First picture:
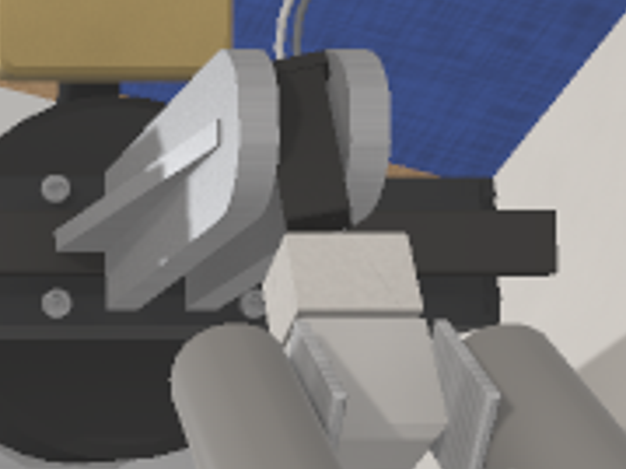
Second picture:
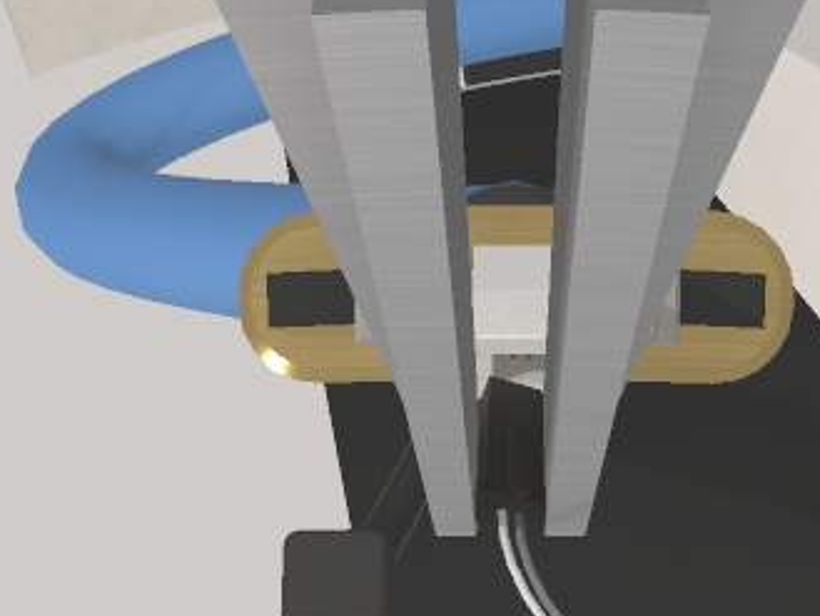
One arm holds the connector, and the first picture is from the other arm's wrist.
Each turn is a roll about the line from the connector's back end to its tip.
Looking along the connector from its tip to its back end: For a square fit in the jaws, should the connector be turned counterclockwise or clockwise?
Clockwise

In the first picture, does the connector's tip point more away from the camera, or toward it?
Toward

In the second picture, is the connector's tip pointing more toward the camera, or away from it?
Away

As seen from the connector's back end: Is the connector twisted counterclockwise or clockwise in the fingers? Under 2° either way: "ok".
Clockwise

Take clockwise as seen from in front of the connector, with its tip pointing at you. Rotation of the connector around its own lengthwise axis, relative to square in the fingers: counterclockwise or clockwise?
Counterclockwise

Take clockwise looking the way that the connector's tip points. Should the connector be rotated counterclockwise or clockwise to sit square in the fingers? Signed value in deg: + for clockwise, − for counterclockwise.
-19
